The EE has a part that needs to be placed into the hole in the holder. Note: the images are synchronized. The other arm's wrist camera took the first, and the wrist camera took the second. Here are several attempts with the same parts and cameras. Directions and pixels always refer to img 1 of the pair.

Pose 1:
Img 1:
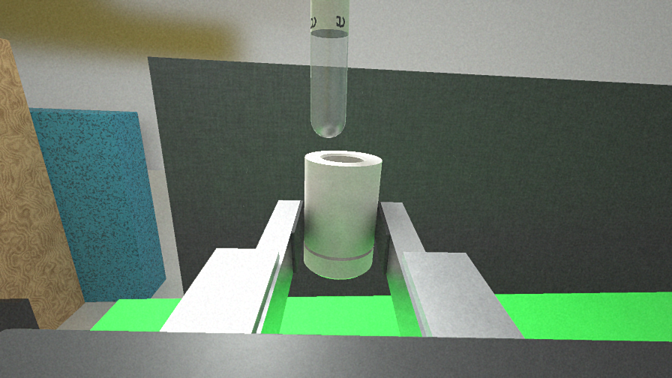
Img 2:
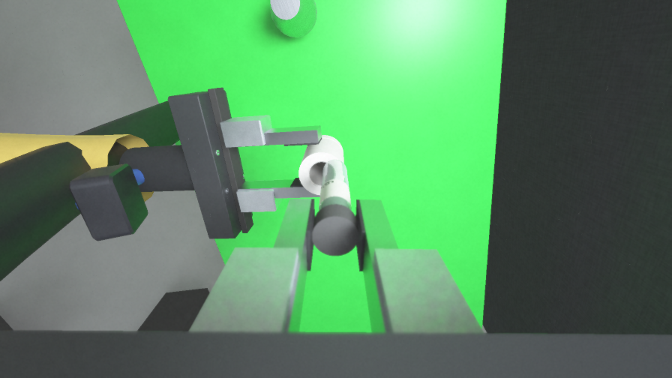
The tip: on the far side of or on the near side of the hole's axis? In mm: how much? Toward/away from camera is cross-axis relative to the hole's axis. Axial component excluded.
10.8 mm to the far side
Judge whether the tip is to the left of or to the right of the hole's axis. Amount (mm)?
7.7 mm left
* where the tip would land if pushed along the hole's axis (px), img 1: (327, 152)

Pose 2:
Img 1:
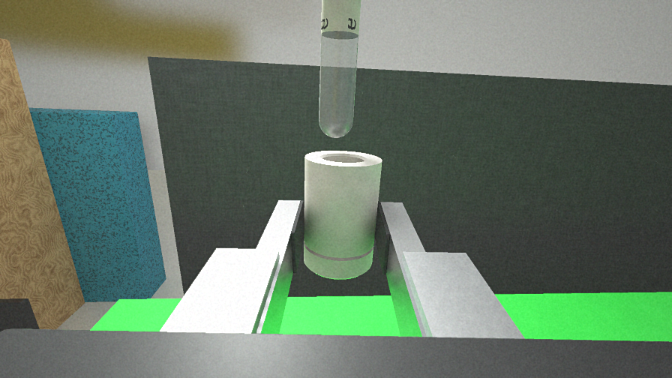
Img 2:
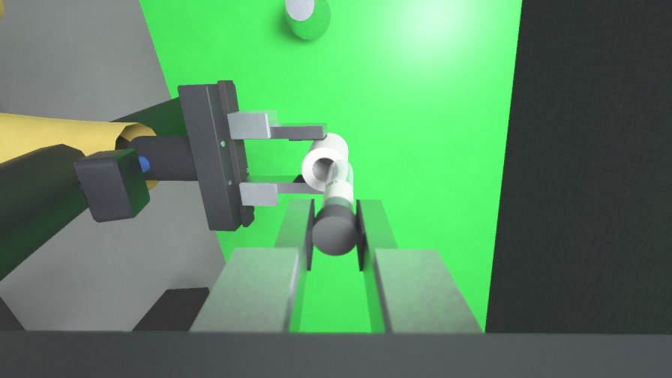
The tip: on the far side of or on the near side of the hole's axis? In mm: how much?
12.8 mm to the far side
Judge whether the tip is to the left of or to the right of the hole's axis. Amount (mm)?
4.4 mm left
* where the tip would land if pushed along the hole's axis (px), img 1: (334, 152)
